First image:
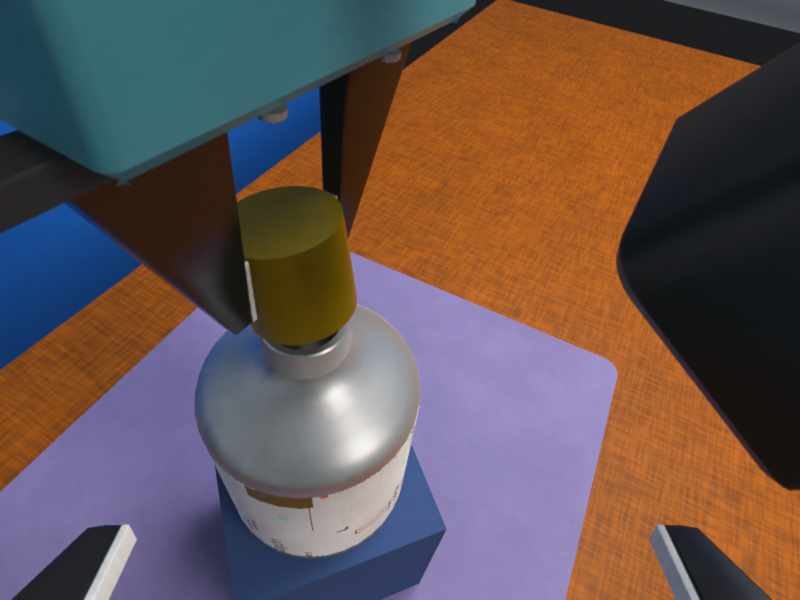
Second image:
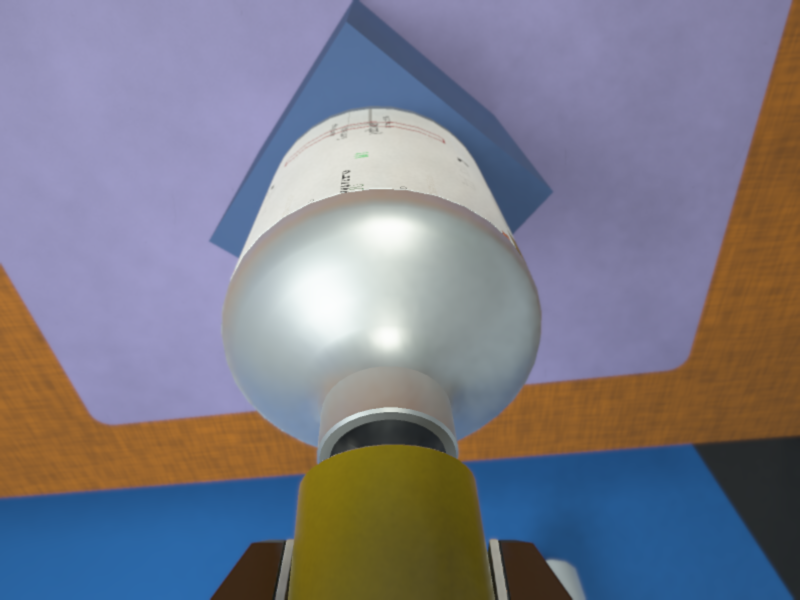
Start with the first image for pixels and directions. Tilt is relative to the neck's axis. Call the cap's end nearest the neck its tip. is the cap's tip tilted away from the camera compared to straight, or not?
no
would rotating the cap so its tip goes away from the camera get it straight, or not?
yes
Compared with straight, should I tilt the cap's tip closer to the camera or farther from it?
Farther from the camera.
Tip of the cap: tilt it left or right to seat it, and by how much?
Left by 7°
